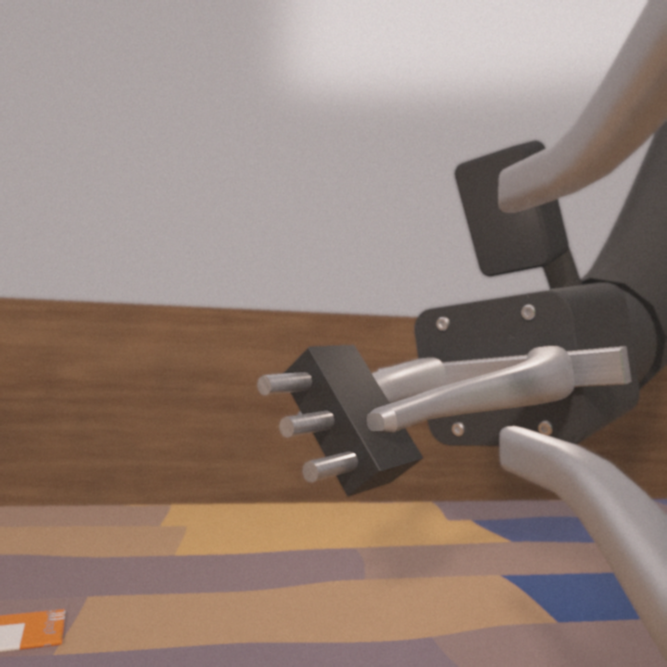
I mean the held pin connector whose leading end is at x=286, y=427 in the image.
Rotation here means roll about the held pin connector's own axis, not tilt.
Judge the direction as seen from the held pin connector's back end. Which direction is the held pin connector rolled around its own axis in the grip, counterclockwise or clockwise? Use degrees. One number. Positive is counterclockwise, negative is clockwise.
-32
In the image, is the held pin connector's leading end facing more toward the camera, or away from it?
toward
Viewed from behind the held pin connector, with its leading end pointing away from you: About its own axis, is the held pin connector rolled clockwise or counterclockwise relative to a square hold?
clockwise
